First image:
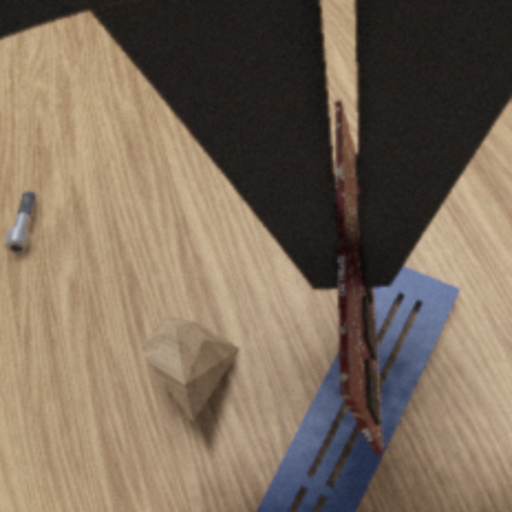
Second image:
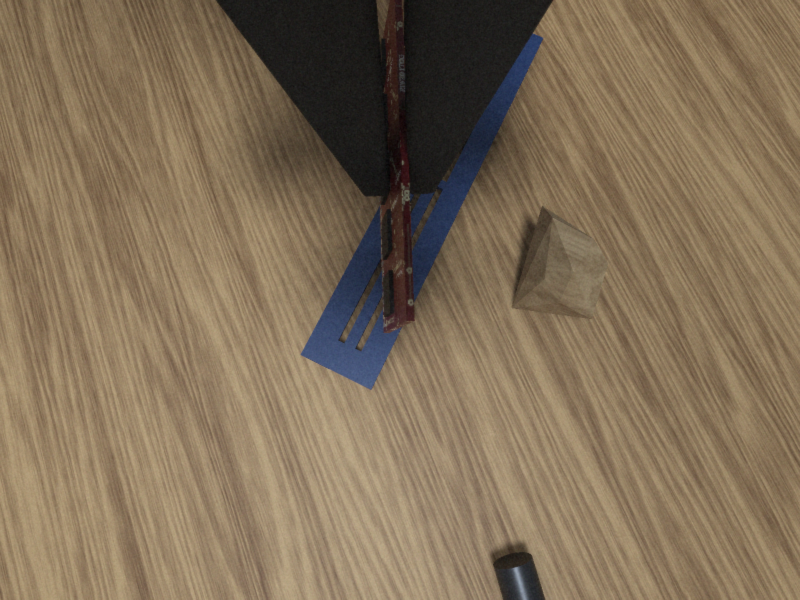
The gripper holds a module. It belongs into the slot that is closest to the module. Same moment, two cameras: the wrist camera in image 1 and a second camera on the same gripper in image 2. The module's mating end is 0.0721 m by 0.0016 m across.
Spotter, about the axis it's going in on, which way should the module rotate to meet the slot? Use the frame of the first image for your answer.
Clockwise
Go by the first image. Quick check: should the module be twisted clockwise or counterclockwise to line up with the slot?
clockwise
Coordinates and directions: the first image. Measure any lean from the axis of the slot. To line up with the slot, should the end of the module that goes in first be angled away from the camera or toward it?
away
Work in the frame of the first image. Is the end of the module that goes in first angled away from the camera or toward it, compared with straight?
toward
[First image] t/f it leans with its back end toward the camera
false
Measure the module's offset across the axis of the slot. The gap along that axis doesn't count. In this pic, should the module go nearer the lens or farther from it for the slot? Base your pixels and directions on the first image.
Nearer
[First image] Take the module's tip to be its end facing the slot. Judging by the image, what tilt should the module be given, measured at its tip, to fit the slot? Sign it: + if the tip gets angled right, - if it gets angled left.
-8°
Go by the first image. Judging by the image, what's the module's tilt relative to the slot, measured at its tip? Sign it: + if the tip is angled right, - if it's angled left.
8°
